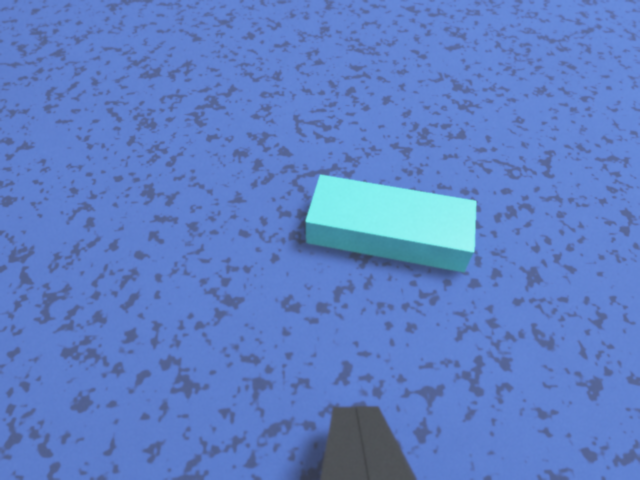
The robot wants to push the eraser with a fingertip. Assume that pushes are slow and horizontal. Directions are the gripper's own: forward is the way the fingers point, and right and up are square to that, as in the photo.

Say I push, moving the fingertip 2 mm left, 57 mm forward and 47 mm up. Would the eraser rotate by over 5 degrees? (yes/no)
yes
